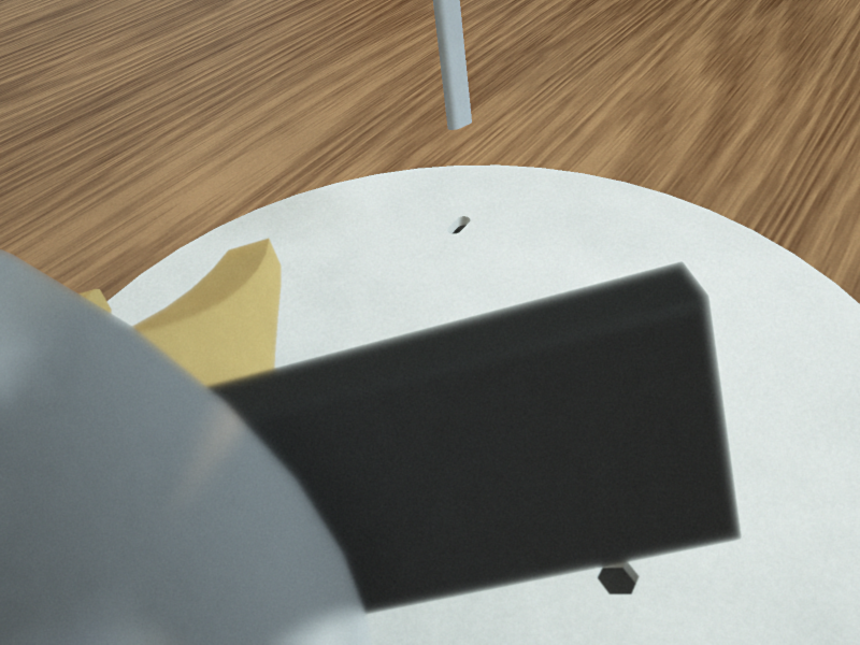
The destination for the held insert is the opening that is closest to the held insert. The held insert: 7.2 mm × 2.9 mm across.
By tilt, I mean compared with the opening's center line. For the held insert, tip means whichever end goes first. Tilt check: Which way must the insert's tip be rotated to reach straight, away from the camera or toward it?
The tip must be rotated 15° away from the camera.

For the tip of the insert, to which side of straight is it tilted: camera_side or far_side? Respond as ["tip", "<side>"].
["tip", "camera_side"]

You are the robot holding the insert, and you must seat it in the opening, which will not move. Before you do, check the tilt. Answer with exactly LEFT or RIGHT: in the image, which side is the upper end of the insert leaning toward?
LEFT

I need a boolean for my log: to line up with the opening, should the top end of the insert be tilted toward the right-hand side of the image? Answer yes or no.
yes

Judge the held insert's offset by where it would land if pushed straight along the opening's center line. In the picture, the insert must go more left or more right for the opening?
More left

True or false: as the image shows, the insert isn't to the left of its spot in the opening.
True

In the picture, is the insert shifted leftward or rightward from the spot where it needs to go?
It's shifted rightward.

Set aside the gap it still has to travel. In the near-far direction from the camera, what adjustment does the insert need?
Move it farther from the camera.

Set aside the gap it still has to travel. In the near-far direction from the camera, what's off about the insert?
It's too near the camera.
